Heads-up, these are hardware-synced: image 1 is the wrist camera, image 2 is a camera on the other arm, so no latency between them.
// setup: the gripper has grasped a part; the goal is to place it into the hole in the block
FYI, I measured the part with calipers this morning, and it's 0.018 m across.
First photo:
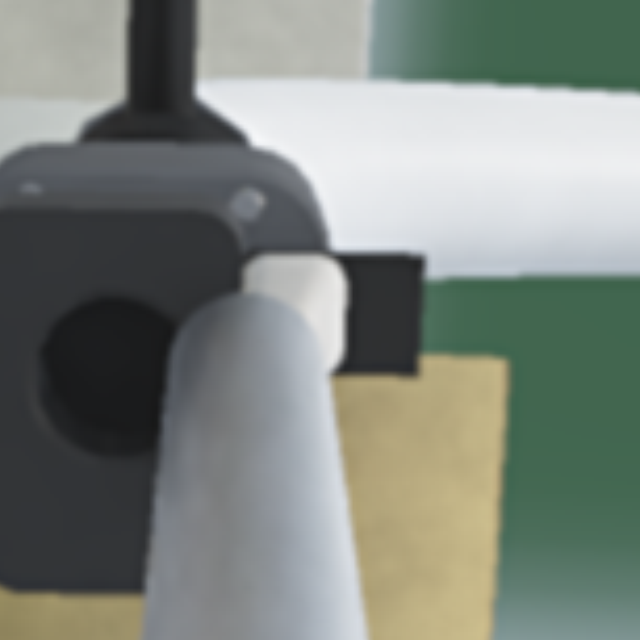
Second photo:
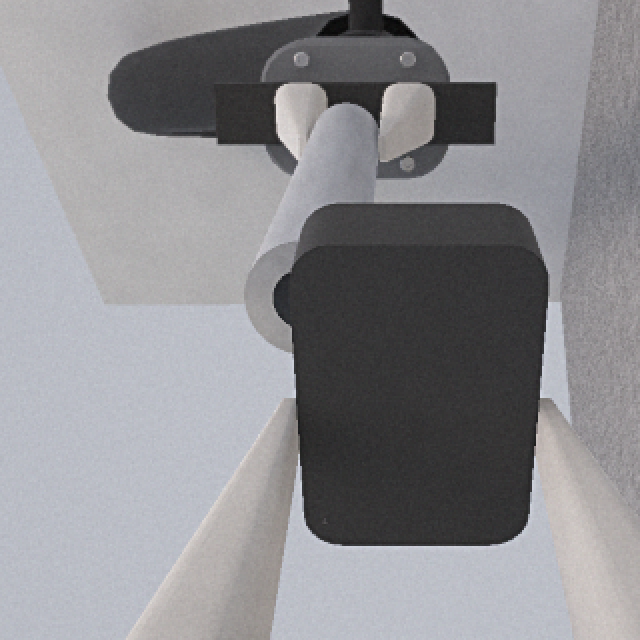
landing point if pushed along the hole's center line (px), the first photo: (247, 361)
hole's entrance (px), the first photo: (115, 380)
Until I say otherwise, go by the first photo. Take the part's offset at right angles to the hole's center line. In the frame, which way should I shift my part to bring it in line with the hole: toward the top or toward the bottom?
bottom
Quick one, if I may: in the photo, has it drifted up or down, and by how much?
Up, 2 mm
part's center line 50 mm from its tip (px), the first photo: (250, 518)
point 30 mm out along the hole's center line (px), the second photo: (407, 258)
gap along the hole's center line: 6 mm
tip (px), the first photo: (247, 372)
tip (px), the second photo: (304, 299)
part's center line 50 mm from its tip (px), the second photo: (326, 214)
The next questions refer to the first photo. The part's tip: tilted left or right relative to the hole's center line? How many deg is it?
0 deg
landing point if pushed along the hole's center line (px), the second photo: (300, 317)
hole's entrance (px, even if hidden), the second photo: (408, 333)
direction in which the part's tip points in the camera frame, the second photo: [0.00, 0.47, -0.89]
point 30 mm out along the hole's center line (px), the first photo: (99, 440)
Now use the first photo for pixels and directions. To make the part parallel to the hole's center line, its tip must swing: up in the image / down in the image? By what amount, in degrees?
down, 4 deg
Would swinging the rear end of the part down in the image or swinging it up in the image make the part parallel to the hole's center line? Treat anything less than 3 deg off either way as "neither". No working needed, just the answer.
up
